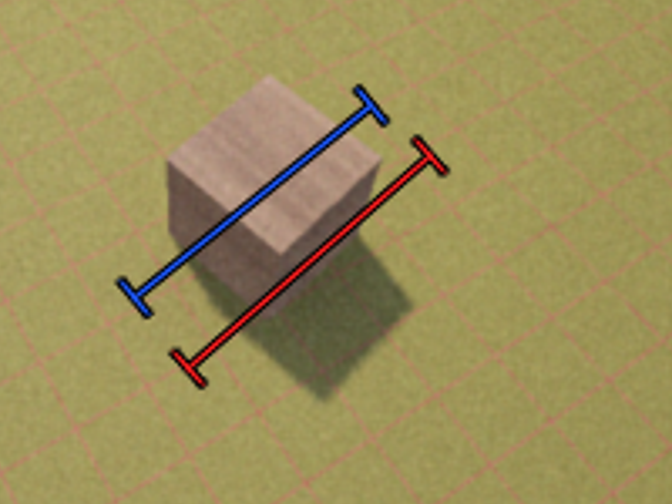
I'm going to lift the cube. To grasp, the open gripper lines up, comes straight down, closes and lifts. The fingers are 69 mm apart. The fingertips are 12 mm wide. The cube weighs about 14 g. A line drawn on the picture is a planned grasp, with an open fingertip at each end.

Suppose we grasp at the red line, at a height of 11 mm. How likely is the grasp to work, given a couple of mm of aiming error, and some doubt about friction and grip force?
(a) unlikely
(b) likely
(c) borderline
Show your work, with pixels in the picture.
Open fingertips: (188, 368) and (430, 155)
Way in: clear.
The fingers overlap it by 18 mm from their tips.
Width at the pads: 27 mm
Once gripped, the pads press on it head-on.
Weight: about 14 g
Center of mass: (268, 198), 13 mm horizontally from the middle of where it's gripped
The pads can hold that.
Answer: b
